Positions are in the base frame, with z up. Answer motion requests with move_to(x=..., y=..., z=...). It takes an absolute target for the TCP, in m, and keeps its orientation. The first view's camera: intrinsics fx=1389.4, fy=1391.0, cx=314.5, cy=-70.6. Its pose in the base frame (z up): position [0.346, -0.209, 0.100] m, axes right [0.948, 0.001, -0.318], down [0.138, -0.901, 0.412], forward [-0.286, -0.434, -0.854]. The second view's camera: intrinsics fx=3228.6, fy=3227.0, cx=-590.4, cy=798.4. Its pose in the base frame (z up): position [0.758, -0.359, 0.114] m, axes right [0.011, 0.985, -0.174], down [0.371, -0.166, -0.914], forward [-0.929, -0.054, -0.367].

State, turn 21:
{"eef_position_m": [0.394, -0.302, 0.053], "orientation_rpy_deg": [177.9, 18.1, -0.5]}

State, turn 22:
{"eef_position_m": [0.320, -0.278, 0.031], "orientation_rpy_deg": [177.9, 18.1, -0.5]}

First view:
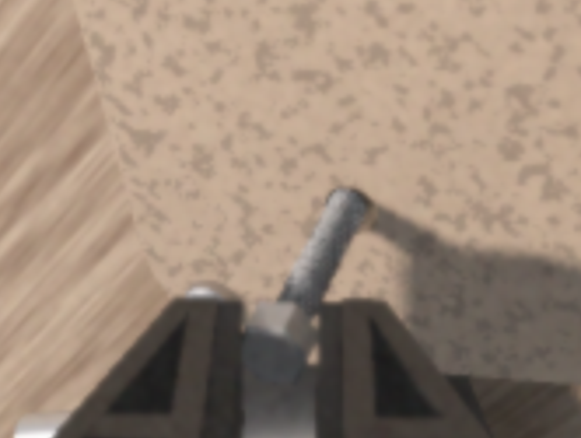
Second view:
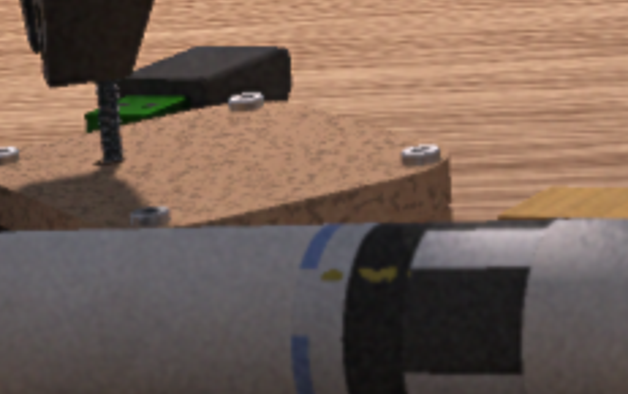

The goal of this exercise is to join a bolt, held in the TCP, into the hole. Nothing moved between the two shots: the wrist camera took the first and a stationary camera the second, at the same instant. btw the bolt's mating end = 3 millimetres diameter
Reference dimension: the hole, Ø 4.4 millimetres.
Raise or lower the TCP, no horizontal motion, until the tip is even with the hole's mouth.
move_to(x=0.320, y=-0.278, z=0.031)
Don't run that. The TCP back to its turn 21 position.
move_to(x=0.394, y=-0.302, z=0.053)
